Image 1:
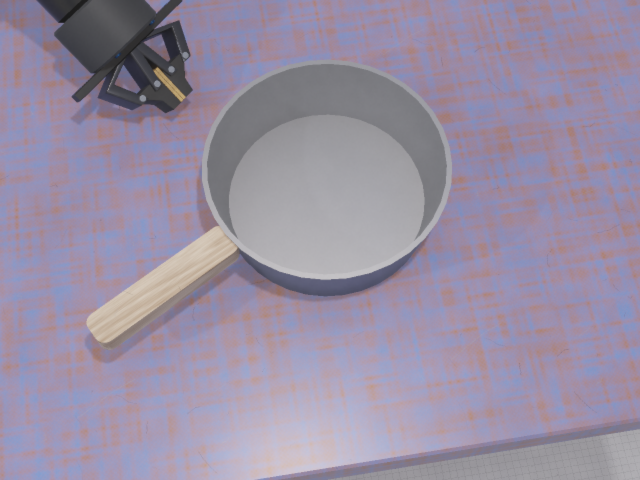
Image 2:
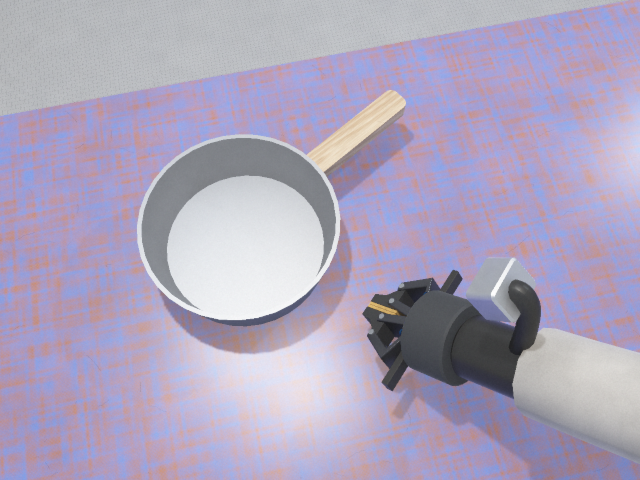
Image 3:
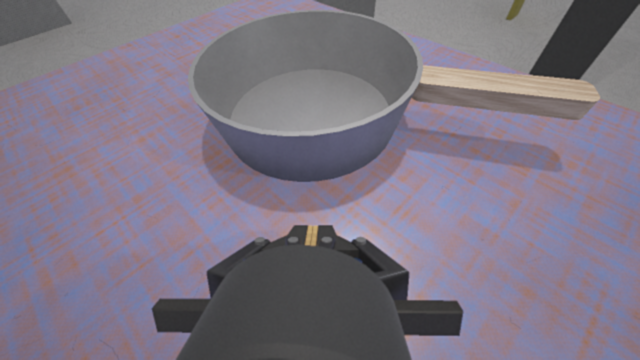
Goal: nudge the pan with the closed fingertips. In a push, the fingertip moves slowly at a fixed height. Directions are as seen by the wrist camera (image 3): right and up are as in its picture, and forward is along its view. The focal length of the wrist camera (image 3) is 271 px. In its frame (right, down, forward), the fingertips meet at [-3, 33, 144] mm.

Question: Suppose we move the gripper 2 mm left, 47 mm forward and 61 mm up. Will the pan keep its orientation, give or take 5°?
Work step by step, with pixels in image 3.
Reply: The push goes from [313, 242] to [312, 140].
In image 3, it goes mostly up.
The center of mass is at [315, 99].
The push's line passes through the center of mass.
Pushing up, through the center of mass, slides it with almost no turn.
Answer: Yes
